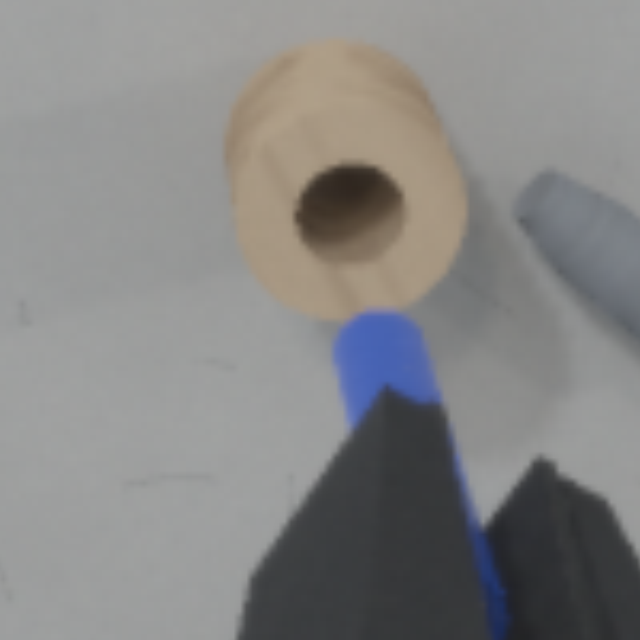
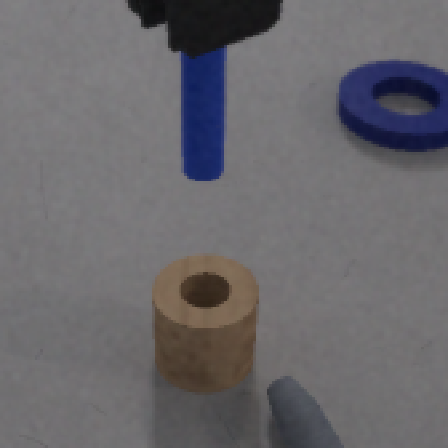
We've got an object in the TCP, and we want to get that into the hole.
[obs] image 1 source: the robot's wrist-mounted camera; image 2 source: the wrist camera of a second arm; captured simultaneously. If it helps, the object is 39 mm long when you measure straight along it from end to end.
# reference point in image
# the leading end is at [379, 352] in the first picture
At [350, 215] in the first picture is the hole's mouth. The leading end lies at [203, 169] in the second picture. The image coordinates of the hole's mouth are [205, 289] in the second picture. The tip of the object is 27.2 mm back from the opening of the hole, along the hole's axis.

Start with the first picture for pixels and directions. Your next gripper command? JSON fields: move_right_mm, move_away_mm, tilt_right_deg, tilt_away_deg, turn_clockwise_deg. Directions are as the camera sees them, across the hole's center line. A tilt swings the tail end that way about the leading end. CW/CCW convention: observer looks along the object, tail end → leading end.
{"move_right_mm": 0.5, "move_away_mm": 0.0, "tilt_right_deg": 0, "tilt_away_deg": 0, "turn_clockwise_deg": 0}
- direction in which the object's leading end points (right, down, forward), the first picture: [-0.04, -0.44, 0.90]
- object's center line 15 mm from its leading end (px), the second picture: [203, 90]
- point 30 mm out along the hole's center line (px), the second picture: [206, 155]
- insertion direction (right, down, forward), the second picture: [0.04, 0.83, 0.56]
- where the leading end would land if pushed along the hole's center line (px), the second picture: [202, 289]
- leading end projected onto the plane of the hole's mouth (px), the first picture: [344, 217]
